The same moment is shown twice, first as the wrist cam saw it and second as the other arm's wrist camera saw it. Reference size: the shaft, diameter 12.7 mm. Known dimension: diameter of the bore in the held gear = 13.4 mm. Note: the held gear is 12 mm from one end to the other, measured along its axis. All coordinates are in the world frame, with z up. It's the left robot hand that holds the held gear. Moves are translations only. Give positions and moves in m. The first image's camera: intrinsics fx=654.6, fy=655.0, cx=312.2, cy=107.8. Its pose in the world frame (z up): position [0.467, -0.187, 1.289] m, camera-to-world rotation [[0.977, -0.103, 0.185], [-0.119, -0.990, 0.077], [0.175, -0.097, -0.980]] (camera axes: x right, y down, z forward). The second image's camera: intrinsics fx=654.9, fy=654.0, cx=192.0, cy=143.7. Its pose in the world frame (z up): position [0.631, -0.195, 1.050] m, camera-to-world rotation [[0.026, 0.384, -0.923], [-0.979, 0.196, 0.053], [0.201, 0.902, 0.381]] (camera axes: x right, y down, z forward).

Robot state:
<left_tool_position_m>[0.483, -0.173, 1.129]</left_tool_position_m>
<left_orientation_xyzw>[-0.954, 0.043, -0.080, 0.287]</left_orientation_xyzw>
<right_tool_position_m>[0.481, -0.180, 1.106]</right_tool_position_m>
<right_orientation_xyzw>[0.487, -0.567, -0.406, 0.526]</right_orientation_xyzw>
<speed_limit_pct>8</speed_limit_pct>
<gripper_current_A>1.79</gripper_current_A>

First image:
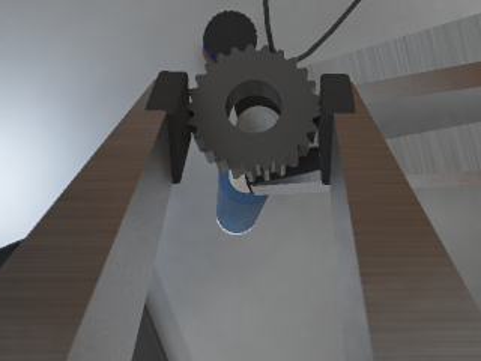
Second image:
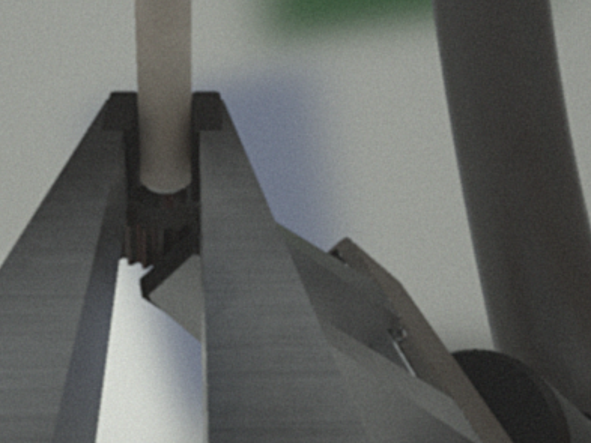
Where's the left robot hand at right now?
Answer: [0.483, -0.173, 1.129]
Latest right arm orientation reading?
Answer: [0.487, -0.567, -0.406, 0.526]
